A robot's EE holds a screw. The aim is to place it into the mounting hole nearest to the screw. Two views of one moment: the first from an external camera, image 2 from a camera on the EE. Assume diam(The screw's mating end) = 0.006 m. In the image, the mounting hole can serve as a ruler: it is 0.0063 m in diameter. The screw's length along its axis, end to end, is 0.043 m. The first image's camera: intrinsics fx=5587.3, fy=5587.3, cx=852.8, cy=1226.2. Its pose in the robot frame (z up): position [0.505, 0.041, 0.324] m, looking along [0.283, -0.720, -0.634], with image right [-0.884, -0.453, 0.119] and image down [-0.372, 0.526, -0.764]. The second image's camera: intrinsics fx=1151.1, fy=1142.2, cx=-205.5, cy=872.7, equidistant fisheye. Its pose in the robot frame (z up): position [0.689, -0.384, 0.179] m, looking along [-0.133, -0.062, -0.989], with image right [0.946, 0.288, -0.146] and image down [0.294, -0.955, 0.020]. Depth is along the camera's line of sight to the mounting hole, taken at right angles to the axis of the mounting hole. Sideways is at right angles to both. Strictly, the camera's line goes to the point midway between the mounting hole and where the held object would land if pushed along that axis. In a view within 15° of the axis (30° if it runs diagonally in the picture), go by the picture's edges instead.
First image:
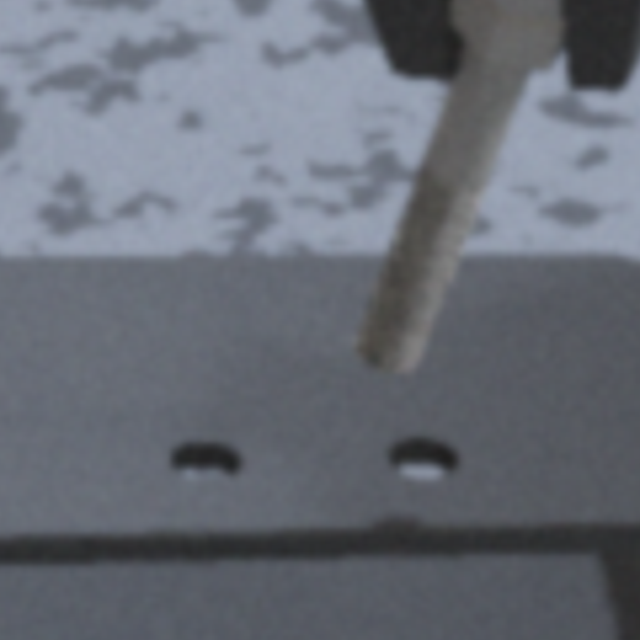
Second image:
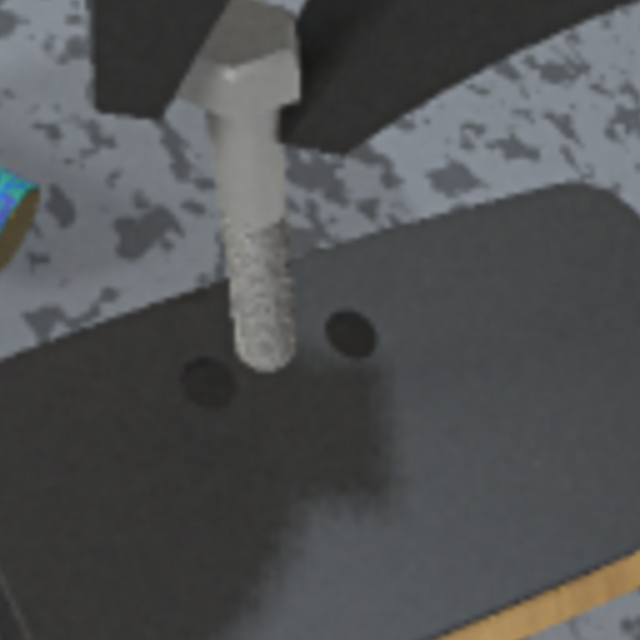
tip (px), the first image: (386, 351)
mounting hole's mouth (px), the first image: (423, 457)
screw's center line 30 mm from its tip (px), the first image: (482, 98)
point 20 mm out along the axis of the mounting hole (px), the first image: (439, 256)
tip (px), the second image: (265, 347)
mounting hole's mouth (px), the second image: (209, 383)
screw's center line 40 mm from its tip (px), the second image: (234, 56)
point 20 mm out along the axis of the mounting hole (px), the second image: (249, 302)
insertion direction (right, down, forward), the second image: [0.15, -0.02, 0.99]
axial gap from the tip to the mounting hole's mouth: 10 mm
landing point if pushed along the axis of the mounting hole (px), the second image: (244, 384)
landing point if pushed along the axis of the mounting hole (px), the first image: (378, 448)
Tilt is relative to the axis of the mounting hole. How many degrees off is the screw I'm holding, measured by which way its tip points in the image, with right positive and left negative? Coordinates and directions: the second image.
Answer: 18°
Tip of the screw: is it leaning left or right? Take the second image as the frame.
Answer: Right.
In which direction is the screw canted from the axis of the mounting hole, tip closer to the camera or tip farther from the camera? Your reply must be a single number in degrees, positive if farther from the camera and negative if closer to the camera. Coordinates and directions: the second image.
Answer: -1
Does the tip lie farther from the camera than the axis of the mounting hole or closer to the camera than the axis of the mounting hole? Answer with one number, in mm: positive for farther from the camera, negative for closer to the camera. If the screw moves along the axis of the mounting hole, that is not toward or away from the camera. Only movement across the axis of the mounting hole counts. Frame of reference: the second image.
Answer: 2
